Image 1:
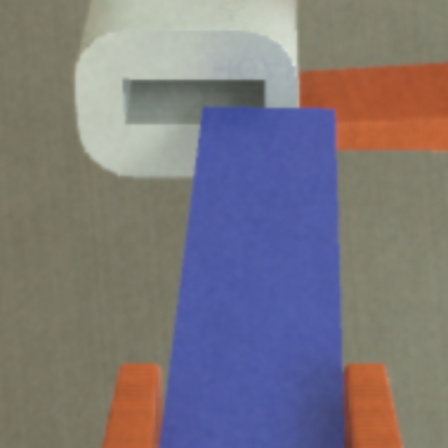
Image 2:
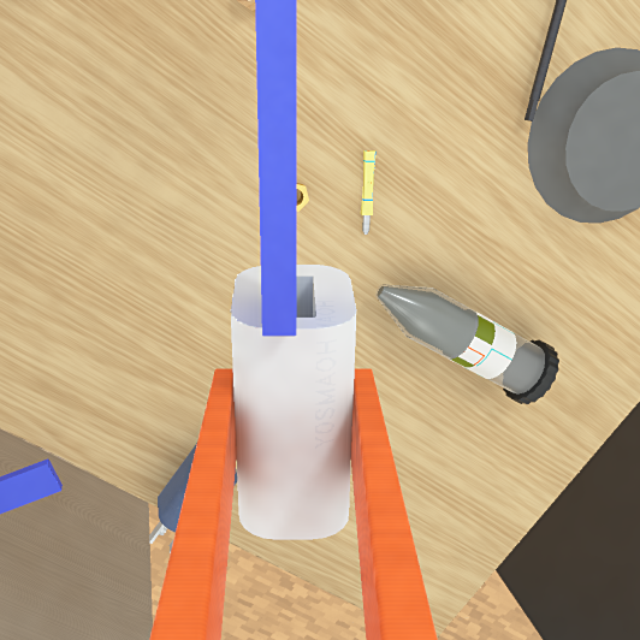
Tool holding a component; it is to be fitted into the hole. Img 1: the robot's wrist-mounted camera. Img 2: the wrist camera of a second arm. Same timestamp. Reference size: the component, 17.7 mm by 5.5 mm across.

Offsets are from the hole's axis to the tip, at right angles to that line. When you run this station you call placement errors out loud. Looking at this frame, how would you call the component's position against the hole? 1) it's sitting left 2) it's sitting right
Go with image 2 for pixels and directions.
1

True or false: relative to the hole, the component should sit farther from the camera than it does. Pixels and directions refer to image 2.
True

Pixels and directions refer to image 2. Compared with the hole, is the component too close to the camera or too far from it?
Too close

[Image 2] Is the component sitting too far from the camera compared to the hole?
No
